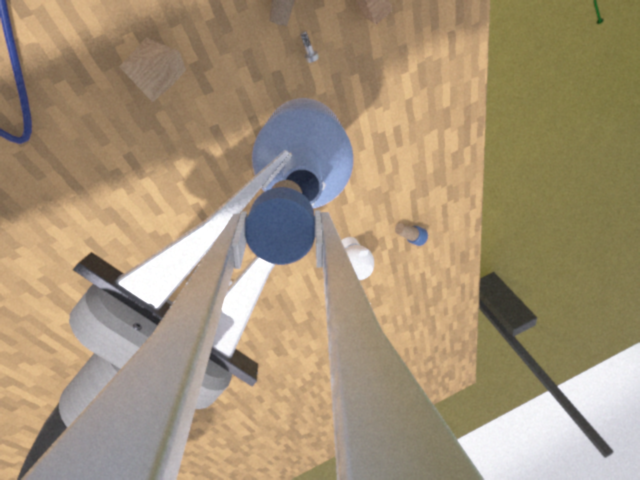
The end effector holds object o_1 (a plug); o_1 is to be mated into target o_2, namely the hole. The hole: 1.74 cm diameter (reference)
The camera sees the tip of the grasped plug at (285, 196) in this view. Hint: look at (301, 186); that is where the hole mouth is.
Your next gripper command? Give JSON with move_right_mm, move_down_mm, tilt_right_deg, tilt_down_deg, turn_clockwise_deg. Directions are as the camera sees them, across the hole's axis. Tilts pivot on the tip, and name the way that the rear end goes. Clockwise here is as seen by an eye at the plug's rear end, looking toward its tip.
{"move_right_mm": 6.6, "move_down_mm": 3.2, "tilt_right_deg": 0, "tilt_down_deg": 0, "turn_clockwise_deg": 0}

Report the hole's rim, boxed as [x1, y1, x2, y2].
[284, 169, 319, 203]

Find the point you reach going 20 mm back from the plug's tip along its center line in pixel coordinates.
(283, 210)

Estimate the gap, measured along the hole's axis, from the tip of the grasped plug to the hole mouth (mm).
26.7 mm

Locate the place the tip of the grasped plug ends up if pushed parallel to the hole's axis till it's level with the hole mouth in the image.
(288, 180)
